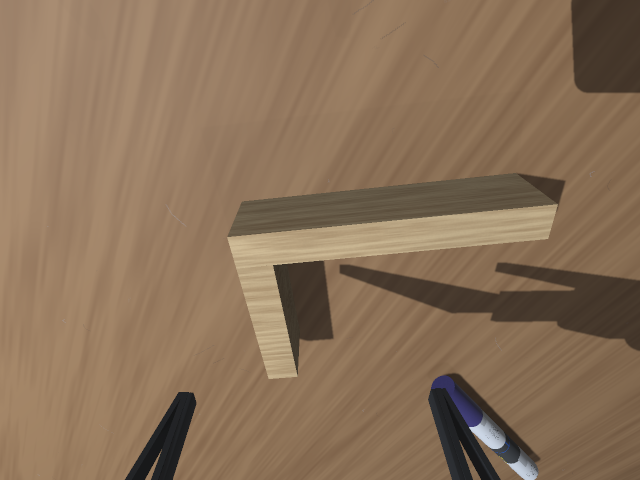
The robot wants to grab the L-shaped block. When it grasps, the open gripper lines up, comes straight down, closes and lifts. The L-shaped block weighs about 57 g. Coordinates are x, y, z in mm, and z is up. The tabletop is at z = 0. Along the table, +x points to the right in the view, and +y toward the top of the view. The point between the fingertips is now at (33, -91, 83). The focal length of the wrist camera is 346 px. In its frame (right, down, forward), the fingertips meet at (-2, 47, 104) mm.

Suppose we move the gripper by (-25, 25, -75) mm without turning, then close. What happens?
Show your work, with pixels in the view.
Open fingertips: (177, 209) and (334, 207)
Their height above the table: 8 mm
Way in: a finger hits the L-shaped block at (340, 229).
Answer: A finger hits the L-shaped block on the way in.
